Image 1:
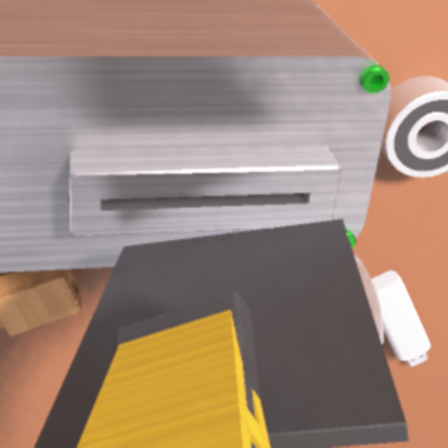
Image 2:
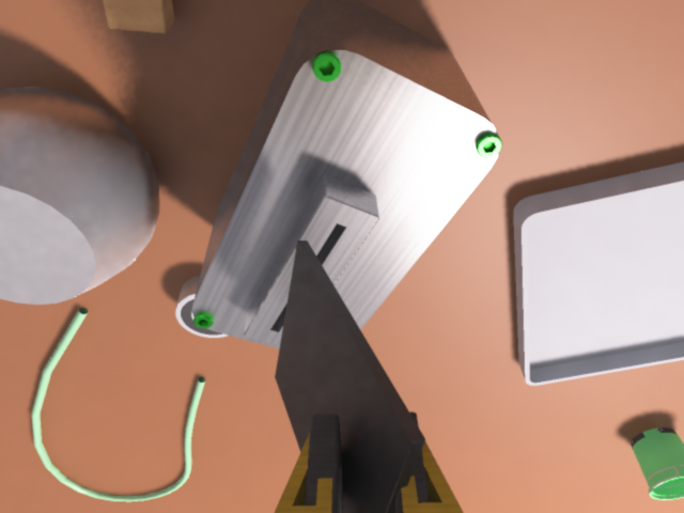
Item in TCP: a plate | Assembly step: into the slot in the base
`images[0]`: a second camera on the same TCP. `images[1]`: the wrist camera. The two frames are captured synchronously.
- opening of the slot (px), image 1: (207, 201)
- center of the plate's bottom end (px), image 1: (231, 238)
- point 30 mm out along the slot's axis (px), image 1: (236, 292)
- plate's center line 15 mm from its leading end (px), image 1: (229, 269)
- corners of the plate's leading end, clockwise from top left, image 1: (123, 245), (342, 218), (344, 229), (126, 256)
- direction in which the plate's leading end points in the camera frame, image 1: [0.11, -0.19, 0.98]
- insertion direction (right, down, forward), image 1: [-0.15, -0.42, 0.90]
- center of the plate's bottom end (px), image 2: (289, 313)
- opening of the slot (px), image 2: (304, 283)
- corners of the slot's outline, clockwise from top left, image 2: (336, 223), (346, 227), (278, 332), (270, 330)
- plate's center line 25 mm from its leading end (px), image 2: (316, 376)
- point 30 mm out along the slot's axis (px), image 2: (302, 368)
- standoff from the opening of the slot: 0.99 cm
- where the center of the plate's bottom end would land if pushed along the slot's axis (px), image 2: (290, 288)
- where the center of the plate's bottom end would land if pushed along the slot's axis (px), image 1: (222, 211)
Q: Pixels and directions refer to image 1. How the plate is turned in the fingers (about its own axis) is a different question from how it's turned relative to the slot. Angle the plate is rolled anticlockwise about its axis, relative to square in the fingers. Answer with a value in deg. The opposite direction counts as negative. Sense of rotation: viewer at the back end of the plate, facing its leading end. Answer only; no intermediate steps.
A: -14
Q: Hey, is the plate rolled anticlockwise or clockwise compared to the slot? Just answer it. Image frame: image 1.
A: anticlockwise
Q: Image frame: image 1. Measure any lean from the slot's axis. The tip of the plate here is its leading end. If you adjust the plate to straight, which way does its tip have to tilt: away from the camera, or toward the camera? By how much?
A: Toward the camera, 18 degrees
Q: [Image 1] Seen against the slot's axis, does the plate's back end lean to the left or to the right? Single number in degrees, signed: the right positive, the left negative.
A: -10
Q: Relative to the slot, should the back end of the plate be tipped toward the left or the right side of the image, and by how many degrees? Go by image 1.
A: Toward the right side, 10 degrees
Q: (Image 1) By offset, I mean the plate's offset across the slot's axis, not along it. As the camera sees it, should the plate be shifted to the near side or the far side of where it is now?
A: the near side
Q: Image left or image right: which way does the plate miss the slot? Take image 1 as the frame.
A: Image right
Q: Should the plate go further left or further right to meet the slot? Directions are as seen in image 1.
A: left
